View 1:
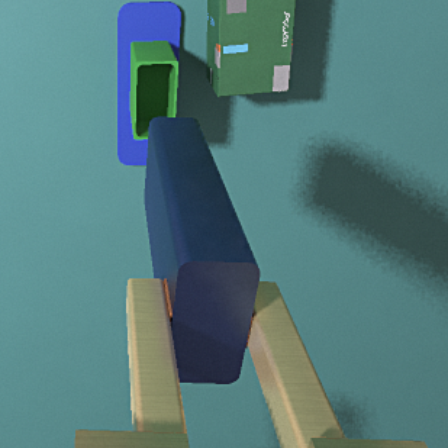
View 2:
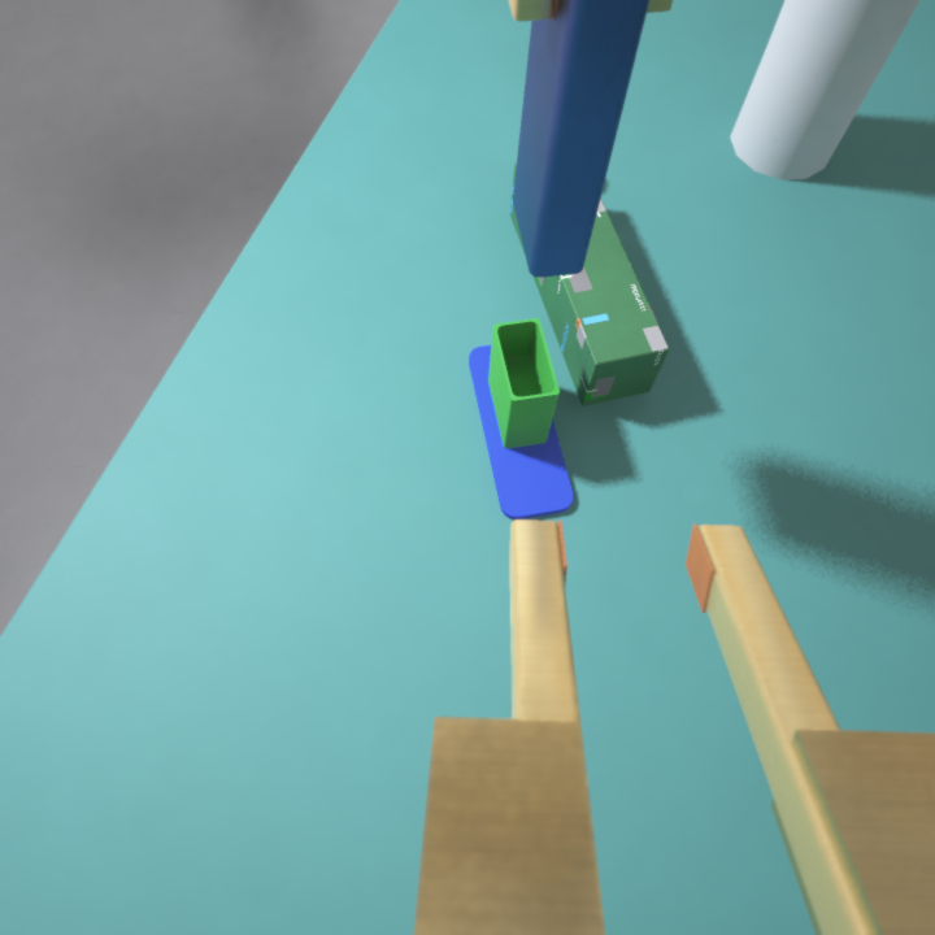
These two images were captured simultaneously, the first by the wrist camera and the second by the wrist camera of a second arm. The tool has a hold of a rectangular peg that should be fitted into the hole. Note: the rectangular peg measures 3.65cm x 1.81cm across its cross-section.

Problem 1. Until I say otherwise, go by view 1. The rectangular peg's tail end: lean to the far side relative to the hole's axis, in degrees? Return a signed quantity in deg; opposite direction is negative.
0.2
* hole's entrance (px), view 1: (155,101)
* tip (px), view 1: (170,163)
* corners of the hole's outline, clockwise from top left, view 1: (137,64), (175,63), (172,136), (135,137)
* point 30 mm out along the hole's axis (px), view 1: (160,122)
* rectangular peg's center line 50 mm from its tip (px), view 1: (187,231)
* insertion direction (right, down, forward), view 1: [0.03, -0.50, 0.87]
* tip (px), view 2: (547,232)
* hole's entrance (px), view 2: (525,358)
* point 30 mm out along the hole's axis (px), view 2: (533,315)
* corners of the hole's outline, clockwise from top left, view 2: (495,326), (537,320), (556,391), (513,398)
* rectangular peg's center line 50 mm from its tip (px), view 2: (569,103)
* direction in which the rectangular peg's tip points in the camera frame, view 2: [-0.03, 0.44, 0.90]
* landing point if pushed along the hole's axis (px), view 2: (525,358)
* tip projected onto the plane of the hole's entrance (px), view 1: (155,101)
